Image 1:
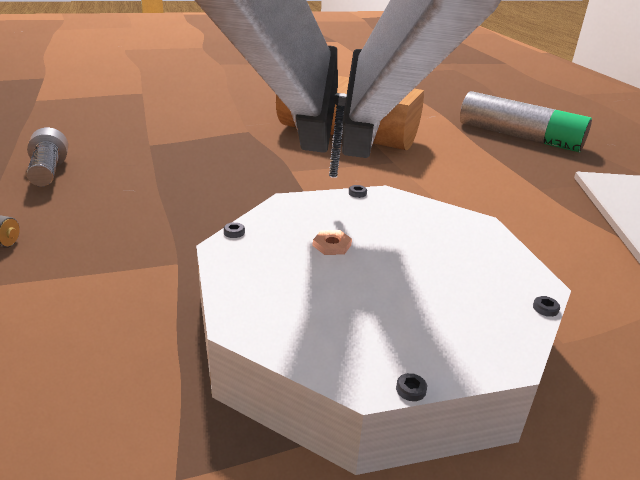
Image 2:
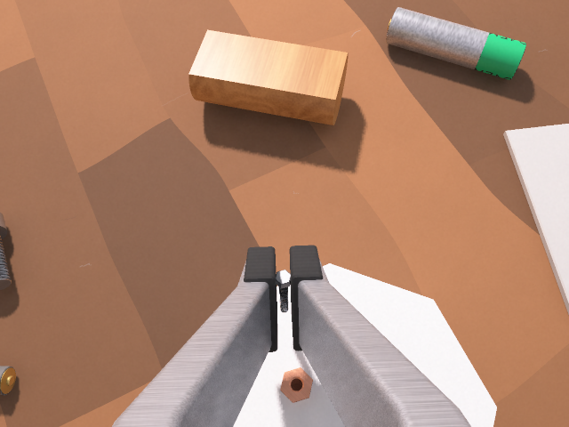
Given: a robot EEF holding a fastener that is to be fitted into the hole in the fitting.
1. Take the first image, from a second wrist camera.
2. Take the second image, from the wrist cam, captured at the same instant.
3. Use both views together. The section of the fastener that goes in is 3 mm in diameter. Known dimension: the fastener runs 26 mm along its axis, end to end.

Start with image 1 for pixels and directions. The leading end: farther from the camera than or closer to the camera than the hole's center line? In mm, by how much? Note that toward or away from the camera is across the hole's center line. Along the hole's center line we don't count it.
24 mm farther
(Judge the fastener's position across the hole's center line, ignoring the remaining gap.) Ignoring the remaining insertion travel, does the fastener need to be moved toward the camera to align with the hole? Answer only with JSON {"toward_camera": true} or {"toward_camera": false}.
{"toward_camera": true}
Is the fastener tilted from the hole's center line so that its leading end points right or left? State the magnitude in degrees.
2° left
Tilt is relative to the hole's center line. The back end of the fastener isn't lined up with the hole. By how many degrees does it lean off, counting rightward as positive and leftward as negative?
+2°
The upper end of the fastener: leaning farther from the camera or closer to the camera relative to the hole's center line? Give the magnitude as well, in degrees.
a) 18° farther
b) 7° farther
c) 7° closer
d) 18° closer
b
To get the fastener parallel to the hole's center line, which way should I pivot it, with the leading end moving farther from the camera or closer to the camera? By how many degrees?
7° farther
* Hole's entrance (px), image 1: (332, 239)
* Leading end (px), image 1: (333, 176)
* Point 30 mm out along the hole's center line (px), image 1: (339, 144)
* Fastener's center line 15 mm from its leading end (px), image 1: (338, 131)
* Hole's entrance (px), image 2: (296, 384)
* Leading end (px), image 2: (284, 309)
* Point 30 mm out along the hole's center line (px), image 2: (294, 372)
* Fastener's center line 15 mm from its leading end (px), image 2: (283, 291)
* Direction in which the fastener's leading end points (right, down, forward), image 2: [0.01, 0.54, 0.84]
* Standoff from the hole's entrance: 9 mm
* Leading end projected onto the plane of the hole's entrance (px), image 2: (285, 315)
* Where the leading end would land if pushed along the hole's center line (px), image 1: (331, 200)
